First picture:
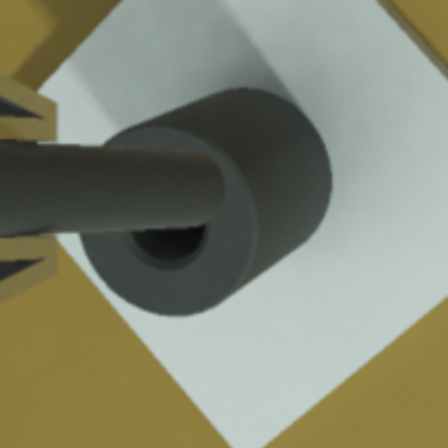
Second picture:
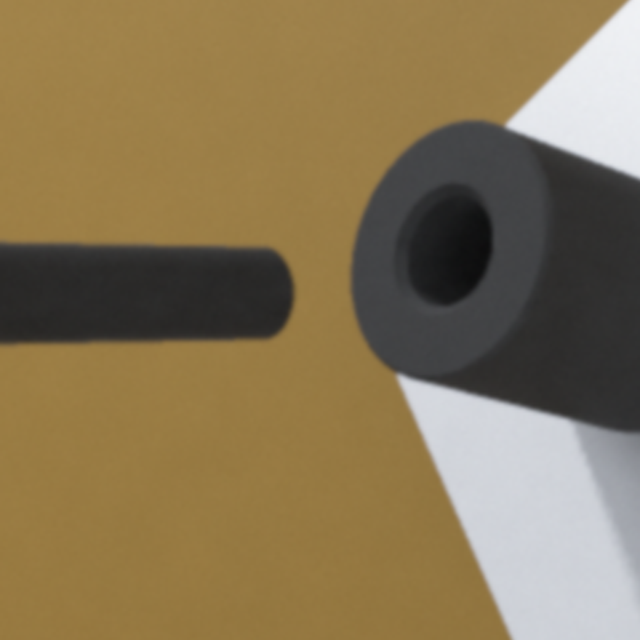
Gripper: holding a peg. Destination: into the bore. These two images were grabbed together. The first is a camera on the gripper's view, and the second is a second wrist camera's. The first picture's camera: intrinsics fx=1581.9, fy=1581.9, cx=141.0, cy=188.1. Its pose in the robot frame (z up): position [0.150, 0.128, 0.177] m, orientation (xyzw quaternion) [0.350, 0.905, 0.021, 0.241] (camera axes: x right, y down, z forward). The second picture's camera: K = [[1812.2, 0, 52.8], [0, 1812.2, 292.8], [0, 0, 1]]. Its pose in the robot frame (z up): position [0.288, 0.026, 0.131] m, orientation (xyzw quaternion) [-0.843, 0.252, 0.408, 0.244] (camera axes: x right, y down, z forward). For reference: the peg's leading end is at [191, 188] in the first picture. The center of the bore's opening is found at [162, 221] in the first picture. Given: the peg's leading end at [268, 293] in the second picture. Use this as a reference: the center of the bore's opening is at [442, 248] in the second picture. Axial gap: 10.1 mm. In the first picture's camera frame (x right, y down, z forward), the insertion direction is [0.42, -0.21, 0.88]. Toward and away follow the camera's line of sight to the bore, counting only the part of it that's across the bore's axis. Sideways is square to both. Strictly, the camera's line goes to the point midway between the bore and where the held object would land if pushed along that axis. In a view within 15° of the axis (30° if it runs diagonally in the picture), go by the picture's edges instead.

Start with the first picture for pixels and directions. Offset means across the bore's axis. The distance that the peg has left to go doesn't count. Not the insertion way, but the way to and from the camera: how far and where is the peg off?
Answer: 9.9 mm too close to the camera

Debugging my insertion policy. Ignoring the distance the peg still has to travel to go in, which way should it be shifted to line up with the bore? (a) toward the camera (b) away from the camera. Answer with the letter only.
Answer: b

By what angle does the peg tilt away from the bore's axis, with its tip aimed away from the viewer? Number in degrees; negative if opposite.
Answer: 6

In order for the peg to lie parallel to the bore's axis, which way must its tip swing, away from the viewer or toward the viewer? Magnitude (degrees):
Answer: Toward, 6°
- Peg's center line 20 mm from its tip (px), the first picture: [101, 188]
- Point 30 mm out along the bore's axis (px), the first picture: [25, 296]
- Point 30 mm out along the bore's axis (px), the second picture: [145, 155]
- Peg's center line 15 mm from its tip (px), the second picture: [114, 293]
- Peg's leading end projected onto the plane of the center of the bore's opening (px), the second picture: [359, 318]
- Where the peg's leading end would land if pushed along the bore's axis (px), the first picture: [230, 168]
